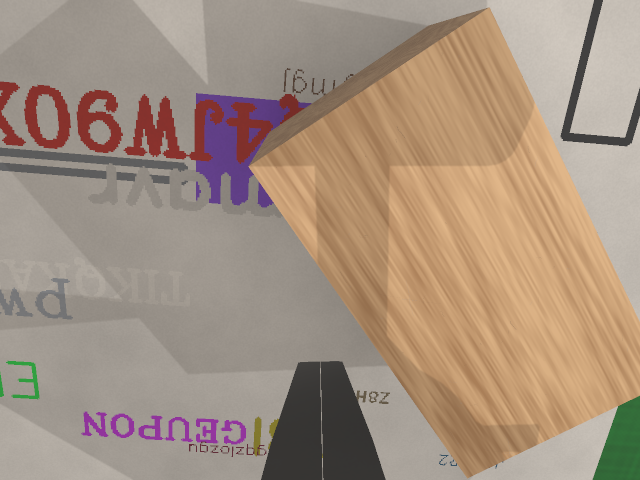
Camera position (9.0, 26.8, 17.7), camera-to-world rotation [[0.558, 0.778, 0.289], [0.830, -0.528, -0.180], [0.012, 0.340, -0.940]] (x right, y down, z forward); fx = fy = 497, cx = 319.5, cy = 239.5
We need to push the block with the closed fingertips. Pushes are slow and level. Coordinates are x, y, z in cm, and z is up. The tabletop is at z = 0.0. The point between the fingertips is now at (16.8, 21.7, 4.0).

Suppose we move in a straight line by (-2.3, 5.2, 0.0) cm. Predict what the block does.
It slides, and turns clockwise by about 20° (seen from above).

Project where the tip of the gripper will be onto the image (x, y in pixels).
(425, 225)

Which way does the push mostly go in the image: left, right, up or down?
up

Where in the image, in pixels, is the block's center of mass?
(447, 243)

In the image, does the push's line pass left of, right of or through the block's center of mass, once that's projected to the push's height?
Left of it
